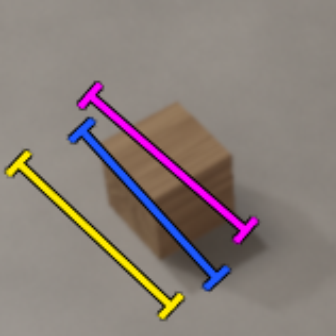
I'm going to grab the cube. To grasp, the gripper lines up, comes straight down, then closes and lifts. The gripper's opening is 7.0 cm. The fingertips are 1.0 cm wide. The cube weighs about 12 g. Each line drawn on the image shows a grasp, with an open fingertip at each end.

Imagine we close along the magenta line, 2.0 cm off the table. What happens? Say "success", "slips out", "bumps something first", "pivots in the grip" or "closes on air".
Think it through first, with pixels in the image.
Open fingertips: (90, 95) and (245, 230)
Way in: clear.
The fingers overlap it by 0.7 cm from their tips.
Width at the pads: 2.6 cm
Once gripped, the pads press on it head-on.
Weight: about 12 g
Center of mass: (168, 180), 0.1 cm horizontally from the middle of where it's gripped
The pads can hold that.
Answer: success
